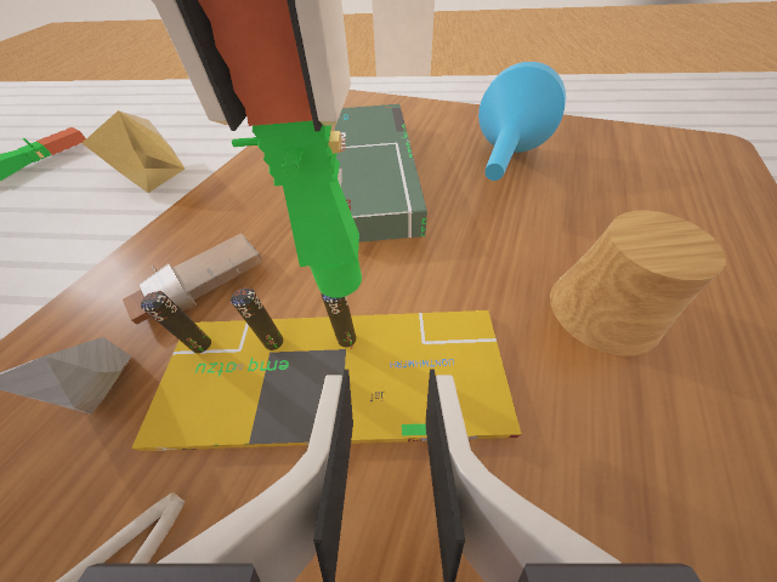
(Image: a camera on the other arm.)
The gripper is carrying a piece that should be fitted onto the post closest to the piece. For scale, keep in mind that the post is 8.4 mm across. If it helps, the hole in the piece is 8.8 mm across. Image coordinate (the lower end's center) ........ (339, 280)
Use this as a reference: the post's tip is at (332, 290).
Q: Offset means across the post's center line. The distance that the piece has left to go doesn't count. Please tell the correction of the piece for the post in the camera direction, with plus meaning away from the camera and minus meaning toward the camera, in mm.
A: +2.1 mm
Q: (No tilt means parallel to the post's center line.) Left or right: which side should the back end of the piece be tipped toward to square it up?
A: Right
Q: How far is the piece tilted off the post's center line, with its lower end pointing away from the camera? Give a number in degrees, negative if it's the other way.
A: -1
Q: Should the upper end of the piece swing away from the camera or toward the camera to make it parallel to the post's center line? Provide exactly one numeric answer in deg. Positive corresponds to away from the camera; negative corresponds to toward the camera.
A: -1
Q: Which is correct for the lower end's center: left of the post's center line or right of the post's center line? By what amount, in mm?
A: 3.3 mm right
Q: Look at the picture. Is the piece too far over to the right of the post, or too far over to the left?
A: right
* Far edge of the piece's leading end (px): (335, 265)
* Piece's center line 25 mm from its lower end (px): (322, 221)
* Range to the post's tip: 11.1 cm
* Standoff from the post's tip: 6.5 mm
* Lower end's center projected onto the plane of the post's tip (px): (342, 292)
